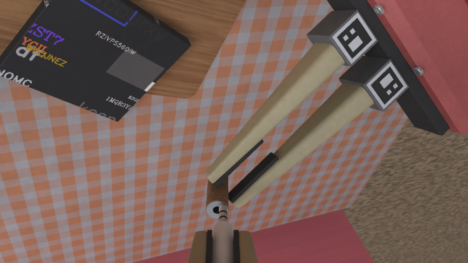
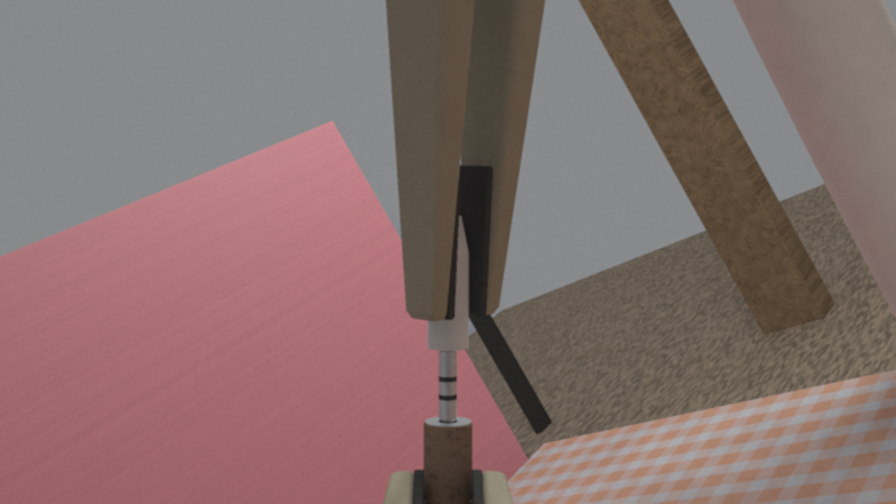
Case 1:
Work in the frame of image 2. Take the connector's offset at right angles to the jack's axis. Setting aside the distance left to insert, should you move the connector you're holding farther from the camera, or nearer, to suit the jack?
Farther

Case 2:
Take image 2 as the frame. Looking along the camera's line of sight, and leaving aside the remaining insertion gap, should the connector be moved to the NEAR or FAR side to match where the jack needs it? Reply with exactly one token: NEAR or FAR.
FAR

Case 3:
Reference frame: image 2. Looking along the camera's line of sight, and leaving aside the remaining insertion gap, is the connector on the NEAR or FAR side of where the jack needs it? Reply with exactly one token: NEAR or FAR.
NEAR
